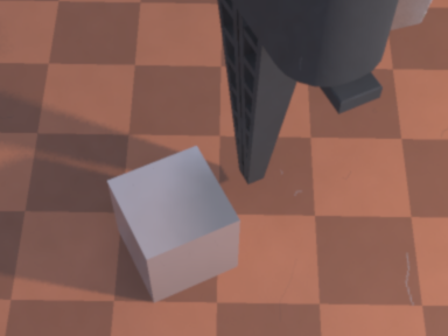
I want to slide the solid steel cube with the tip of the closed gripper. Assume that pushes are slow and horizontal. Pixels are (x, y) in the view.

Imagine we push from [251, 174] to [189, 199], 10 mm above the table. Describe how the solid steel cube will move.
It slides, and turns counterclockwise by about 10° (seen from above).
